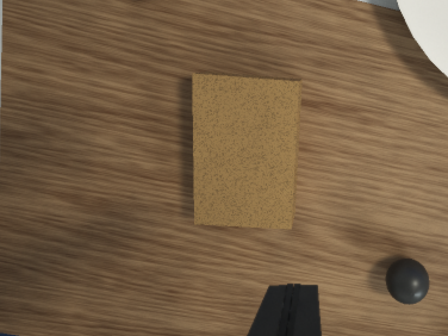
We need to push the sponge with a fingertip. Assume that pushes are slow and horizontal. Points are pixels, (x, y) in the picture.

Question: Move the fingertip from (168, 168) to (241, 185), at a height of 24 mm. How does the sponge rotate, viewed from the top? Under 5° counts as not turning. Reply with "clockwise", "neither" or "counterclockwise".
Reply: counterclockwise

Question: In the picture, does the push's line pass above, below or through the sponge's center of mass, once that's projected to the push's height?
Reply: Below it

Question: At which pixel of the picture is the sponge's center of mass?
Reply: (249, 150)

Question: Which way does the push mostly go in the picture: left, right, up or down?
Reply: right
